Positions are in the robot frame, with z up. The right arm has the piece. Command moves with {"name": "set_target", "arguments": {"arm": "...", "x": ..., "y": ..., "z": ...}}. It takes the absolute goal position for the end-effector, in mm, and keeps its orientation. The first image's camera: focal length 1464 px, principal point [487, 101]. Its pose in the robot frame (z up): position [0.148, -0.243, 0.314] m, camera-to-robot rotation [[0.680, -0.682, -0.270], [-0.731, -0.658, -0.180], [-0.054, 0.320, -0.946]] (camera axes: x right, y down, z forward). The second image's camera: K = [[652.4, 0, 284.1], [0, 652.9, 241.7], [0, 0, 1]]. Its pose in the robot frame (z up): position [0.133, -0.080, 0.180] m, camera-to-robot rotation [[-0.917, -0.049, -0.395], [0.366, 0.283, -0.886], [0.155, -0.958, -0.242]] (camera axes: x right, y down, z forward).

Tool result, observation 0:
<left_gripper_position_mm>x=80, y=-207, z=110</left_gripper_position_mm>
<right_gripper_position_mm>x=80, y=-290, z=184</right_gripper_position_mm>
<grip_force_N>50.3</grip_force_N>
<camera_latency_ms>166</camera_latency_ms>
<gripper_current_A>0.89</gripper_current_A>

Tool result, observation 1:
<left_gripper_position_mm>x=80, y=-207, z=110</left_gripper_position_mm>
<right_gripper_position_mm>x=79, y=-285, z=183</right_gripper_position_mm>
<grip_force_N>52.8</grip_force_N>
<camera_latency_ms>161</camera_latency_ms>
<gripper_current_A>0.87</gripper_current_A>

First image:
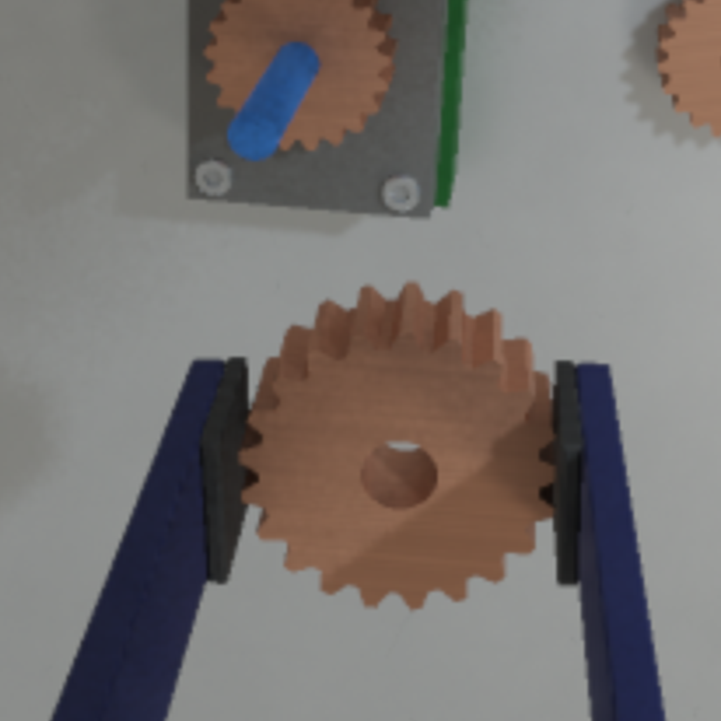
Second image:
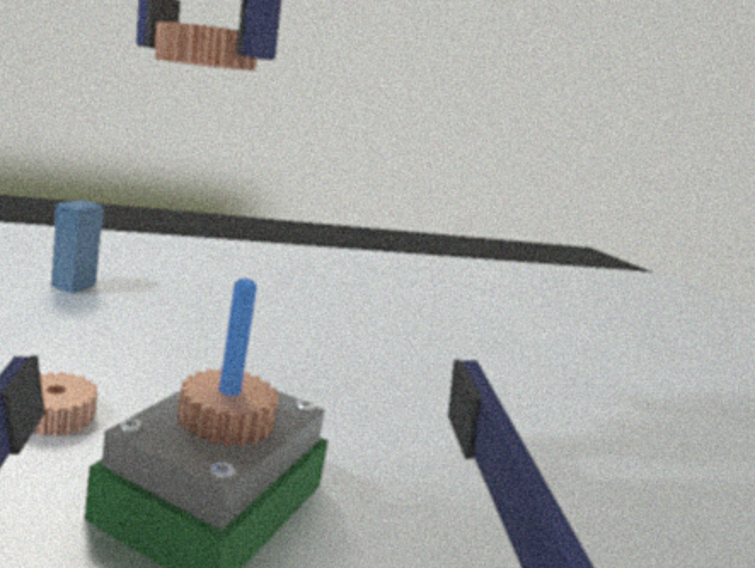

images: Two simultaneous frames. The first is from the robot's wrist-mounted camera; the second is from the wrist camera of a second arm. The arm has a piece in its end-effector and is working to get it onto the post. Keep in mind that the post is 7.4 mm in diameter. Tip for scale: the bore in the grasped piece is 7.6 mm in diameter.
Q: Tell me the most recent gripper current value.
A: 0.87 A

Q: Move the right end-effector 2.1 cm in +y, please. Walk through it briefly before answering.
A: Now at x=79, y=-285, z=183
Move by x=0, y=21, z=0
x: 79 + 0 = 79
y: -285 + 21 = -264
z: 183 + 0 = 183
Answer: {"name": "set_target", "arguments": {"arm": "right", "x": 79, "y": -264, "z": 183}}

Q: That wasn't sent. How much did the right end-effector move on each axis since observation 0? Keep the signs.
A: x=-1, y=5, z=-1
